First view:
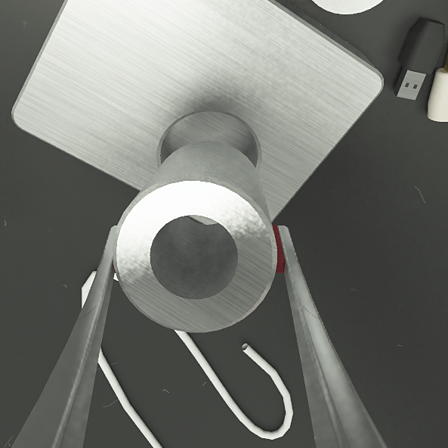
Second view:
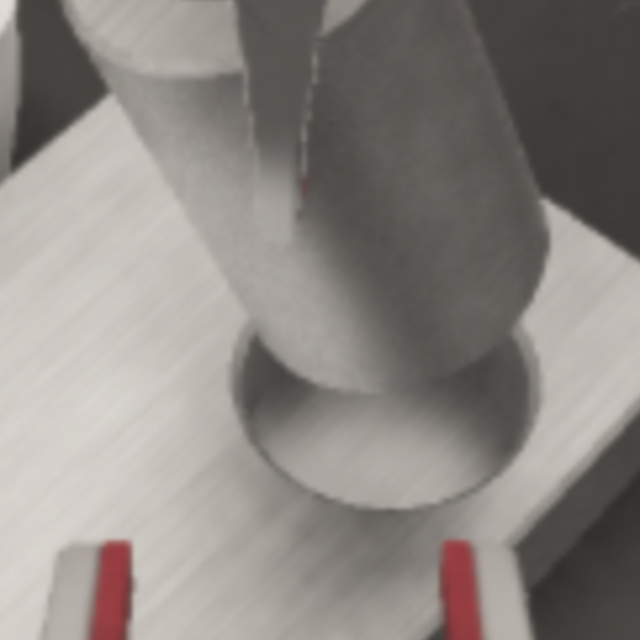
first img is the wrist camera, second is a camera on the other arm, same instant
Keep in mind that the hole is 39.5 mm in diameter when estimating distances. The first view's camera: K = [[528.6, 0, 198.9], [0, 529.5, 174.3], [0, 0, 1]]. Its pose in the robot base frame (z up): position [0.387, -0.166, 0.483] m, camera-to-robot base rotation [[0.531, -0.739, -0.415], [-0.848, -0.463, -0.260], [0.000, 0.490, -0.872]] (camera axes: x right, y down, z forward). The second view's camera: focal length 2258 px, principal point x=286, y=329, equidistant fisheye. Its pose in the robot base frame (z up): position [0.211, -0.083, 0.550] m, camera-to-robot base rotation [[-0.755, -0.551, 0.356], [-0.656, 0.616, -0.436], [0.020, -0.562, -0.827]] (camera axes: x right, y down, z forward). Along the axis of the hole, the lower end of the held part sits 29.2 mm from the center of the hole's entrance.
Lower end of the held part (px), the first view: x=207, y=196
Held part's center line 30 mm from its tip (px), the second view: x=325, y=114
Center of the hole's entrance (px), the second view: x=386, y=377
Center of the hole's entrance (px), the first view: x=209, y=158
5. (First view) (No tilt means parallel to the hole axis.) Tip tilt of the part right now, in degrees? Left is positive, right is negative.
-3°
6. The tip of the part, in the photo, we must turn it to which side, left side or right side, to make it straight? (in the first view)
left
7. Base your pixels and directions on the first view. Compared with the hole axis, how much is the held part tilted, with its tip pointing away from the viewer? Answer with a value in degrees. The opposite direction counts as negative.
19
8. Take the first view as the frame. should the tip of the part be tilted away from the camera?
no
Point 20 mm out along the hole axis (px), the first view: x=210, y=183
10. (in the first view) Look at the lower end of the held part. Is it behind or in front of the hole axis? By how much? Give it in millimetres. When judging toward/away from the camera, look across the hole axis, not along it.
In front, 0.5 mm
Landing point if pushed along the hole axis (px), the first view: x=206, y=157
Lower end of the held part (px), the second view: x=395, y=257
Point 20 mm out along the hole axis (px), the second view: x=395, y=293
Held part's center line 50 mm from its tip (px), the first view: x=197, y=239
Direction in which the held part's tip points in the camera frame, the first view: [0.07, -0.19, 0.98]
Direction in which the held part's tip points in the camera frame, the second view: [0.30, 0.52, 0.80]
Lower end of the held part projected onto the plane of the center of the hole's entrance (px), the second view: x=382, y=384
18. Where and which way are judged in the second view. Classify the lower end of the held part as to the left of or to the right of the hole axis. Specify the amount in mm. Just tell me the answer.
Left, 0.5 mm
